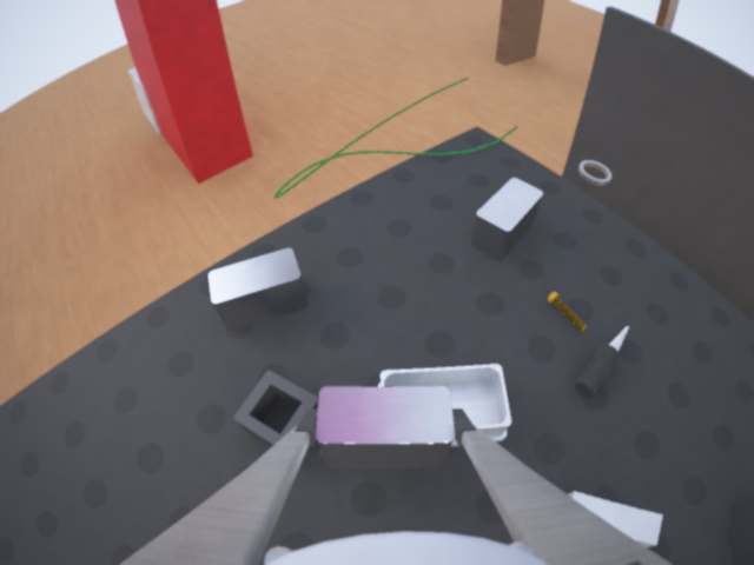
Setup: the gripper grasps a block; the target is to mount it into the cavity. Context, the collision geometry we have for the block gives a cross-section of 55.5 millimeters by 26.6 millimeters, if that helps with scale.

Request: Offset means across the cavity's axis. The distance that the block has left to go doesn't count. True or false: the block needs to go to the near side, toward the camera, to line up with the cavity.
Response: False

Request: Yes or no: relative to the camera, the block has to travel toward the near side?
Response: No

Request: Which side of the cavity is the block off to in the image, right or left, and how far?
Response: Left, 26 mm

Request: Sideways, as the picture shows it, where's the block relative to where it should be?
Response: Too far left

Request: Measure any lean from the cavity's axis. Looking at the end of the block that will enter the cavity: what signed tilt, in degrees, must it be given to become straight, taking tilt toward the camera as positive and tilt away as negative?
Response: -7°

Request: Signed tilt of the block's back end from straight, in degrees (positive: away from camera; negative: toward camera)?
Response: +7°
